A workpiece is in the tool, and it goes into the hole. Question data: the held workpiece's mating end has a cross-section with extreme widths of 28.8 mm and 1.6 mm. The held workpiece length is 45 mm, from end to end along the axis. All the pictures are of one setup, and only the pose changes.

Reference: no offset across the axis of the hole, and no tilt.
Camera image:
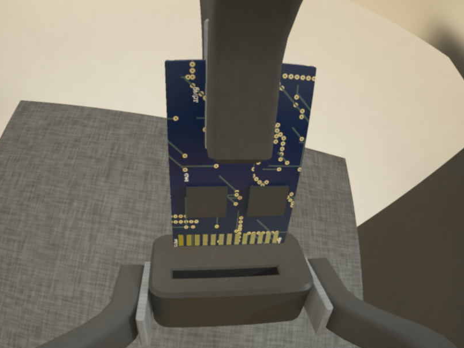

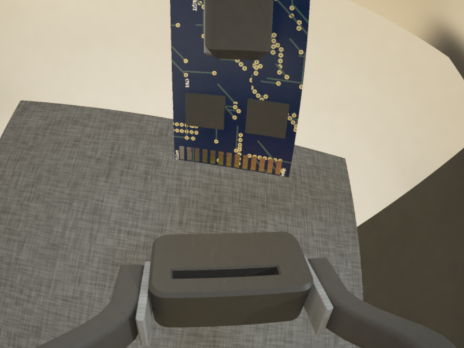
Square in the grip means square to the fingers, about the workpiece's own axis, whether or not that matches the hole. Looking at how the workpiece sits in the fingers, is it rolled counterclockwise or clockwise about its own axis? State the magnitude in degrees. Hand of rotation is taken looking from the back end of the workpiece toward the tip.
clockwise, 20°
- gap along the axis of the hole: 28 mm

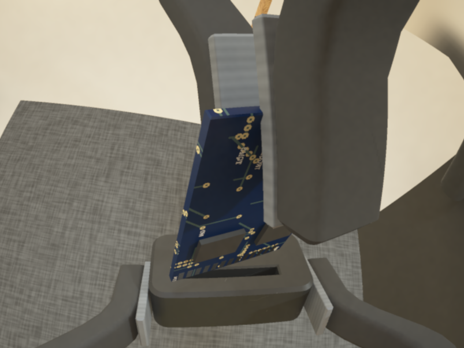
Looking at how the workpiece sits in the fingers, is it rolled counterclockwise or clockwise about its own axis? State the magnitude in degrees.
counterclockwise, 3°
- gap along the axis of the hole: 11 mm

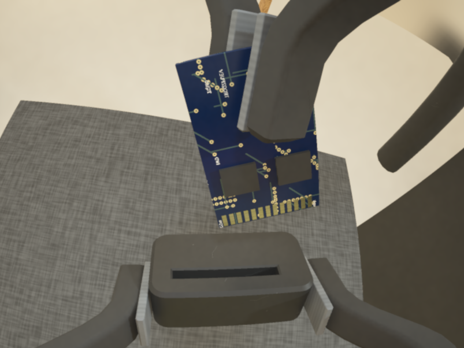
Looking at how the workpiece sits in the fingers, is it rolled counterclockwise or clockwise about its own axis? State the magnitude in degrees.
clockwise, 23°
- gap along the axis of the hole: 14 mm

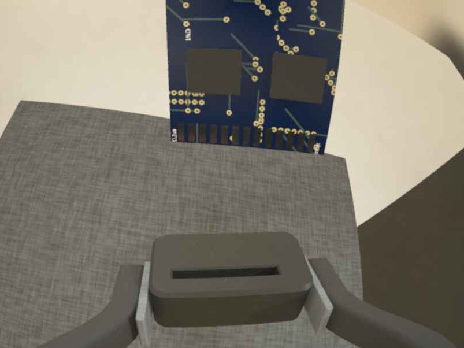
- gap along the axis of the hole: 40 mm

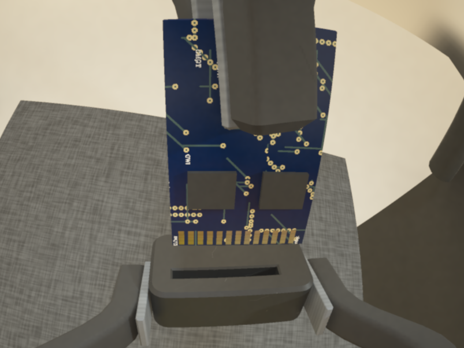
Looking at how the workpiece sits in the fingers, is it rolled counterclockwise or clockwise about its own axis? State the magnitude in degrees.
clockwise, 21°
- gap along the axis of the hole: 19 mm

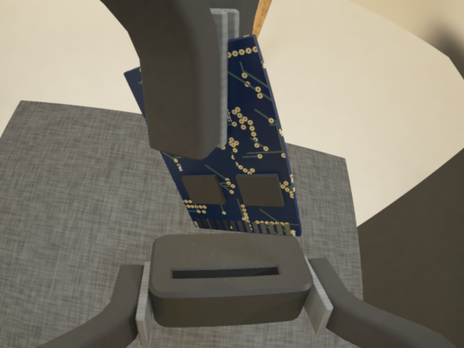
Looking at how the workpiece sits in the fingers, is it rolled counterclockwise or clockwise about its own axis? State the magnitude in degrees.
0°
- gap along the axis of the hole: 15 mm
